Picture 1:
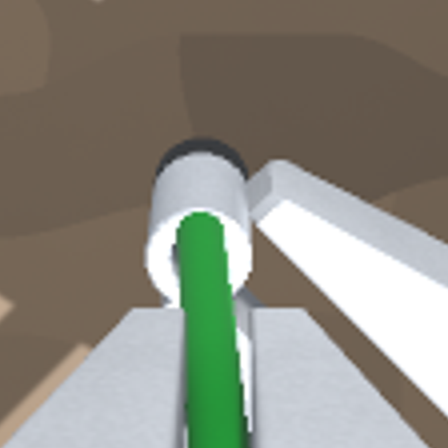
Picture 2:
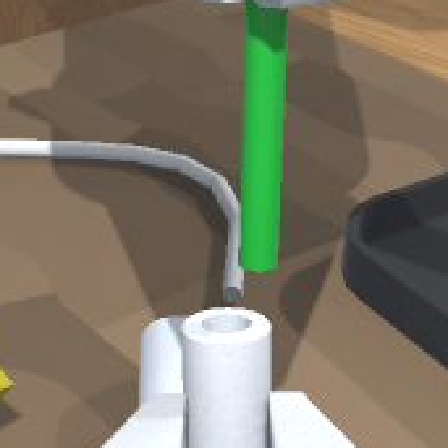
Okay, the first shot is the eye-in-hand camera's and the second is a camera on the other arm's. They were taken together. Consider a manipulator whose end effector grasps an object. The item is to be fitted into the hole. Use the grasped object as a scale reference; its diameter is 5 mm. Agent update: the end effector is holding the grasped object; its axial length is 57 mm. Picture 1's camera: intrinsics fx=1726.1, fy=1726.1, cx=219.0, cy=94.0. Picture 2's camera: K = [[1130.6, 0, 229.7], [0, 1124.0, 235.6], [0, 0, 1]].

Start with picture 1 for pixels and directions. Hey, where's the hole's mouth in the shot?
[198, 259]
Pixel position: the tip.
[200, 232]
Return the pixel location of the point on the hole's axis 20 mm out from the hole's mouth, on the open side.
[194, 340]
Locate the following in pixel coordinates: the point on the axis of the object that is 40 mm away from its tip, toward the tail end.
[216, 418]
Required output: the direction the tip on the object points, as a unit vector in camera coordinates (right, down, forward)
[-0.04, -0.30, 0.95]
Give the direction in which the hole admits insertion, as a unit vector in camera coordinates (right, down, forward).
[0.01, -0.30, 0.95]
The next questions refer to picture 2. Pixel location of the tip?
[258, 266]
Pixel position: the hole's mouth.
[226, 323]
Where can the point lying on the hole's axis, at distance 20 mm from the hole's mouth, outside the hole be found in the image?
[223, 171]
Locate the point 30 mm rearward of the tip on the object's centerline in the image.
[265, 32]
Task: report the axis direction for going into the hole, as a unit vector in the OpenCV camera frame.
[0.01, 0.95, 0.31]
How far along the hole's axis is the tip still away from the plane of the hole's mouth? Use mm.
6 mm
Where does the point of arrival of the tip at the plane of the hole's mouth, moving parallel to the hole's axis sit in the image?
[258, 311]
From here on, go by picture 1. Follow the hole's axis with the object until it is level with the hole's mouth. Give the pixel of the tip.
[201, 210]
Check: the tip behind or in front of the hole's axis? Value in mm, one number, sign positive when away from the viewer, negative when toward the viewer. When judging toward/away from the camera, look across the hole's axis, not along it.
-6
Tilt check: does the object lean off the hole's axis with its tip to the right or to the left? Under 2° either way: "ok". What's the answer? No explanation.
left
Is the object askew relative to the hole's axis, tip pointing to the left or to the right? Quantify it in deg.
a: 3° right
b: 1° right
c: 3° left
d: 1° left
c
